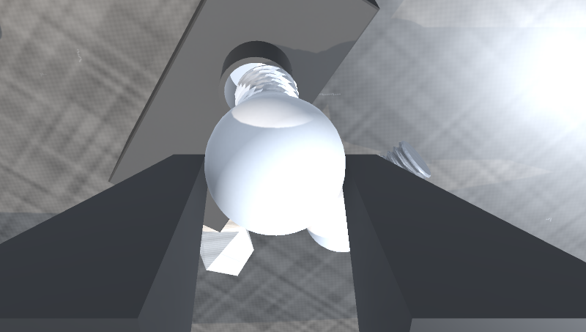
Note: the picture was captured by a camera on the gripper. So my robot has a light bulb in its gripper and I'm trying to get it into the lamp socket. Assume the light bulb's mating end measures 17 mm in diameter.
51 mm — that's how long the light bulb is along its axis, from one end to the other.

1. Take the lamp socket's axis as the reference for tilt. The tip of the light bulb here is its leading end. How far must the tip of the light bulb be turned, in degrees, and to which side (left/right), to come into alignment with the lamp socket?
4 degrees, right

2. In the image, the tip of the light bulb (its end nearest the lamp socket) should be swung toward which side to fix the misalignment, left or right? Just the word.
right

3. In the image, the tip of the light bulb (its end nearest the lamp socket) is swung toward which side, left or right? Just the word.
left

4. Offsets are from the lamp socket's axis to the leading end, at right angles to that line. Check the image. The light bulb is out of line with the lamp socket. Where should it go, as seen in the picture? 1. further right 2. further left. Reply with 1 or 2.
2

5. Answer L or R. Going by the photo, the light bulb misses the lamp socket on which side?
R

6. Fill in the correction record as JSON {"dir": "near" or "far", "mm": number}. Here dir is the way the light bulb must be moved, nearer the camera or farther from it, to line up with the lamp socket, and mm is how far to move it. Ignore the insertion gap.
{"dir": "far", "mm": 2}
